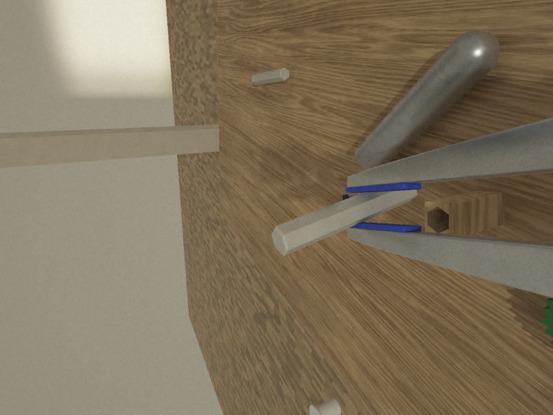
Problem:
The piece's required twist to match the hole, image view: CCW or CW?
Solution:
CW
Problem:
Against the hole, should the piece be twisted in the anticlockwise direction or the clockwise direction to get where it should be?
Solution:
clockwise
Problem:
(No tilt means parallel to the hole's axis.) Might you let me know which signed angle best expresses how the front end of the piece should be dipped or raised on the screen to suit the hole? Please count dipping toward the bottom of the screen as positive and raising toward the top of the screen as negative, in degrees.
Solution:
+9°
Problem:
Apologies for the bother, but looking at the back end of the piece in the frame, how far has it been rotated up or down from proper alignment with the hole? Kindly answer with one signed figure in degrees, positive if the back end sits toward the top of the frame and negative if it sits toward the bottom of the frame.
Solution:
-9°
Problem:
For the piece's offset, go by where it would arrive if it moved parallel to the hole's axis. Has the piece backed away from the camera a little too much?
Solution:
Yes
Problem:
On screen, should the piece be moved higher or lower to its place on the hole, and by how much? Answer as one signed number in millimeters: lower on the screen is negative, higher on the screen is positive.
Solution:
-20.0 mm
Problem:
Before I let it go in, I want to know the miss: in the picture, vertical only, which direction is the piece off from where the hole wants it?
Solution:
Up
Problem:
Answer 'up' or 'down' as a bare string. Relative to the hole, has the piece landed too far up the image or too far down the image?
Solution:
up
